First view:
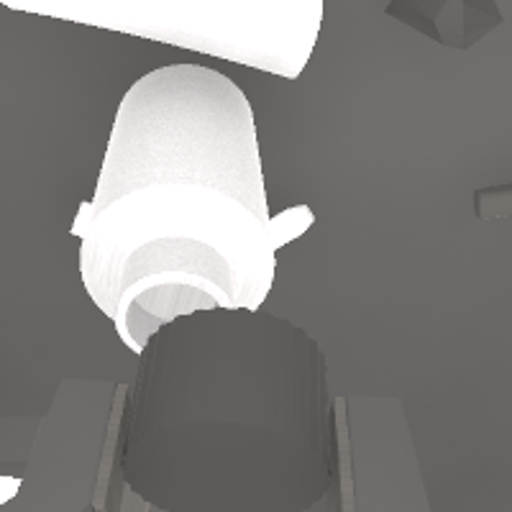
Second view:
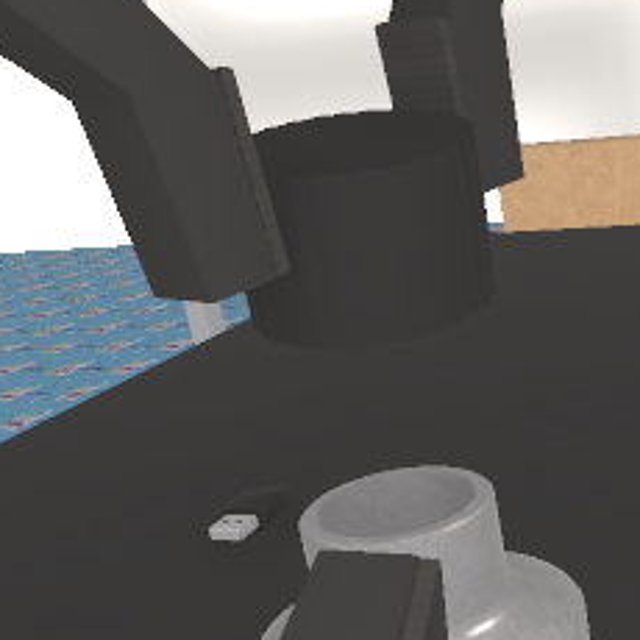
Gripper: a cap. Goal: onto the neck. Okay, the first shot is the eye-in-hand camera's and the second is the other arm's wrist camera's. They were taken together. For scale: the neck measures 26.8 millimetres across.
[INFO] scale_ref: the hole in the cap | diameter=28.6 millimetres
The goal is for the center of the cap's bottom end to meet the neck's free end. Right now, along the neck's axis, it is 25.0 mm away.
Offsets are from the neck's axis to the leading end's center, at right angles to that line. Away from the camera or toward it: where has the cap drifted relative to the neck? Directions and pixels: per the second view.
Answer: Away from it

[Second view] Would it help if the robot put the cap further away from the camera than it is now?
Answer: No

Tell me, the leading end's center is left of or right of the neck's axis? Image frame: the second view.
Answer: right

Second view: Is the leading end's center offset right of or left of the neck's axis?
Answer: right

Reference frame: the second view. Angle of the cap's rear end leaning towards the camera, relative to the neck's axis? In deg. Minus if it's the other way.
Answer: 8

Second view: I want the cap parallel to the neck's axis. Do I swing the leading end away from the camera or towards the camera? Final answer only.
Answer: towards
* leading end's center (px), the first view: (233, 371)
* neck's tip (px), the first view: (174, 322)
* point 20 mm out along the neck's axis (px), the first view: (172, 388)
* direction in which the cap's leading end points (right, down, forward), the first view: [0.06, -0.75, 0.66]
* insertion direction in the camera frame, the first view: [-0.03, -0.67, 0.74]
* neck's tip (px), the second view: (396, 502)
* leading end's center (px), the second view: (376, 299)
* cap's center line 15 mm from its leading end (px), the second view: (356, 196)
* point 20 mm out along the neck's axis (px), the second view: (369, 363)
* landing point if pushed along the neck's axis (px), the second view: (407, 462)
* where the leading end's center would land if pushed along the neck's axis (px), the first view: (228, 287)

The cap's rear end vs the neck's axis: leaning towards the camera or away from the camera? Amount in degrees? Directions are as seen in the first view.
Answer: 6° away

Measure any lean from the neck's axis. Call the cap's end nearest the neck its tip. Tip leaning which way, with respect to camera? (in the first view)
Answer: Toward the camera.

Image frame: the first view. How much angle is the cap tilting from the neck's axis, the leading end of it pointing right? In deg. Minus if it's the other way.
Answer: 5

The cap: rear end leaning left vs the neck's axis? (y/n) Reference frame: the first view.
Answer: yes
